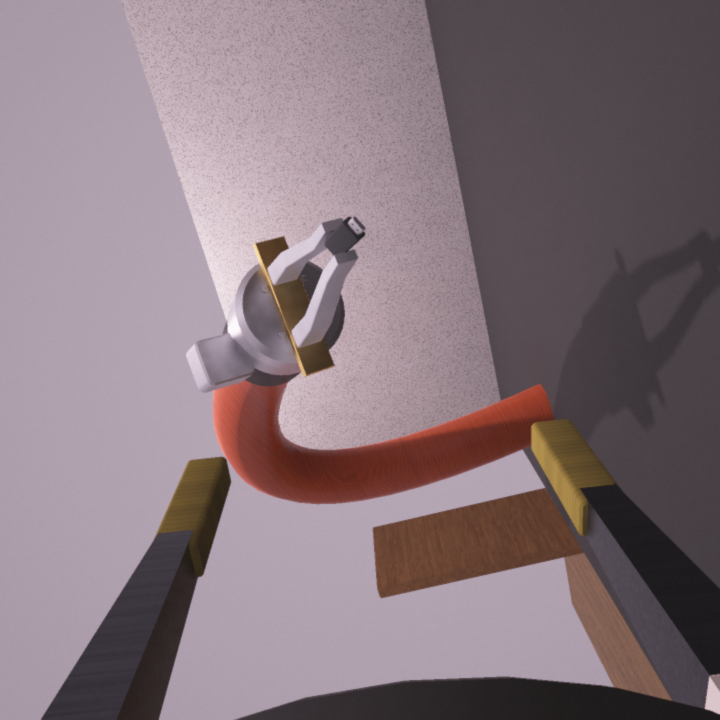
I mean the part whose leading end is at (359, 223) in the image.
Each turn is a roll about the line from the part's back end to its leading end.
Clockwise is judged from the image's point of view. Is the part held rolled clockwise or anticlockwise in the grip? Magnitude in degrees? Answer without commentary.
24° anticlockwise
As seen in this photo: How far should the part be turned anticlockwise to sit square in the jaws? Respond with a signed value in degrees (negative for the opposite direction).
-24
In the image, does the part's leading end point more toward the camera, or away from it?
Toward
